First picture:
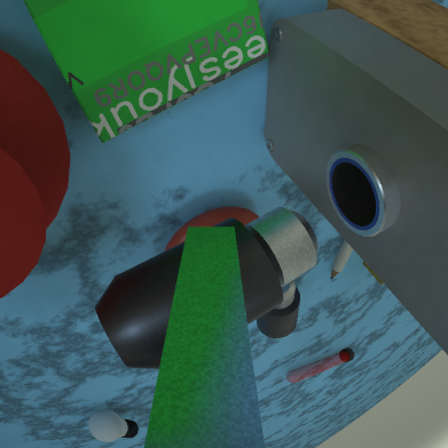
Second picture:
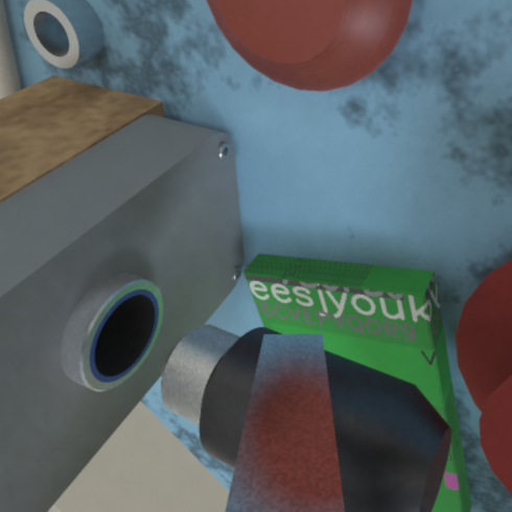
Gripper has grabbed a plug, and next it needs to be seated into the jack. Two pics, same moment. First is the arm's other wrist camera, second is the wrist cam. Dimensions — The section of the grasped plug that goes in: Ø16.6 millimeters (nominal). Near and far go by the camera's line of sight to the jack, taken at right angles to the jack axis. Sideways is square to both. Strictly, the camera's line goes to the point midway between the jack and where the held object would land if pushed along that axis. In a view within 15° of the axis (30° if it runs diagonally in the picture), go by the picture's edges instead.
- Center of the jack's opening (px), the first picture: x=352, y=194
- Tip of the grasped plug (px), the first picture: x=302, y=232
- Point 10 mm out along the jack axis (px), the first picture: x=321, y=208
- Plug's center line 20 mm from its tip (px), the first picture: x=230, y=274
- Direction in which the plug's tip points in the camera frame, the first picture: [0.84, -0.38, 0.37]
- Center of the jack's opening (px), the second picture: x=126, y=335
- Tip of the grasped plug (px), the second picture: x=184, y=363
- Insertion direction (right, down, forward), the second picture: [-0.91, -0.26, 0.33]
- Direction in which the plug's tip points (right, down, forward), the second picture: [-0.87, -0.21, 0.45]
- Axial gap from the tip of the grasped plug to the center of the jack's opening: 16 mm
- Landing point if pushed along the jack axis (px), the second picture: x=116, y=333
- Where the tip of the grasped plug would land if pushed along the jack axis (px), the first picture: x=356, y=207
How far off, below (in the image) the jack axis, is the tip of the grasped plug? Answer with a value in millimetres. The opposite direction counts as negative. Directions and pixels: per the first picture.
3
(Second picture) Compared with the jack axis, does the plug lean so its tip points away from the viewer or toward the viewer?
Away
